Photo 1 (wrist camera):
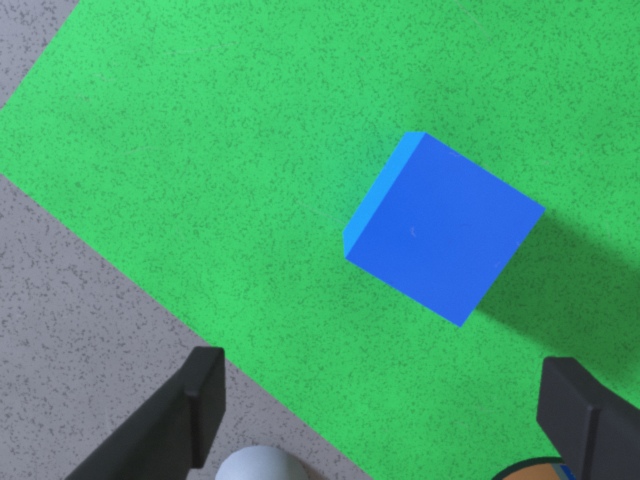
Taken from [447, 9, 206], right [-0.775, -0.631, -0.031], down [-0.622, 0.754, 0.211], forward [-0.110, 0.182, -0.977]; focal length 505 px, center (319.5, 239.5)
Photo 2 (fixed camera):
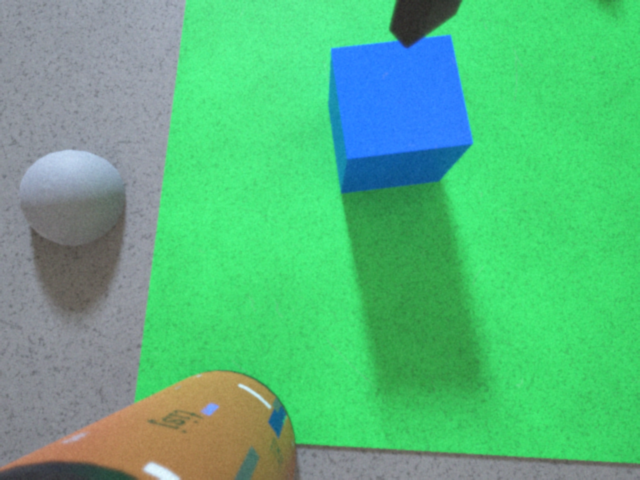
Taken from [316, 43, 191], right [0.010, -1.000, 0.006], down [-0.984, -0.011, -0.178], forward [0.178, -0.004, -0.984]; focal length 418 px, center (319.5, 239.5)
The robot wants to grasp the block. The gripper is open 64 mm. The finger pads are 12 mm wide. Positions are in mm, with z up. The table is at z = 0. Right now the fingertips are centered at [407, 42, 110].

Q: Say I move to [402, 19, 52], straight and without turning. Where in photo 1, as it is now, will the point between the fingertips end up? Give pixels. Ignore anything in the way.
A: [428, 249]

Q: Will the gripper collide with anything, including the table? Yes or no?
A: No

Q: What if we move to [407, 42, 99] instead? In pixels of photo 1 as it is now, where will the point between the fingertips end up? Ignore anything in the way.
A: [376, 359]

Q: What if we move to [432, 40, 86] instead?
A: [301, 267]
